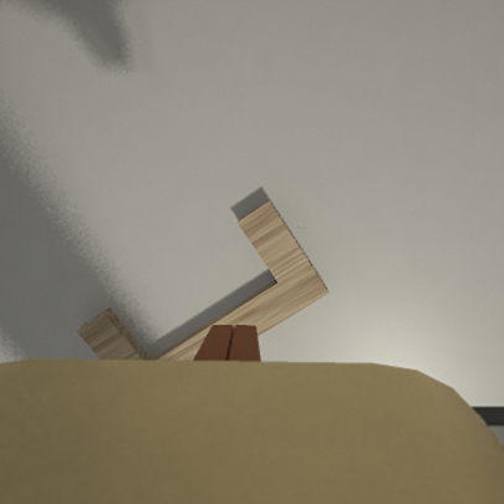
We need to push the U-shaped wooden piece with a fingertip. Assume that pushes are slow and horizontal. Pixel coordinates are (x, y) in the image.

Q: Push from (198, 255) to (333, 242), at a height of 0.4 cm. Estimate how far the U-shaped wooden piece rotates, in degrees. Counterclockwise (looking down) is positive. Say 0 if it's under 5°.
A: -24
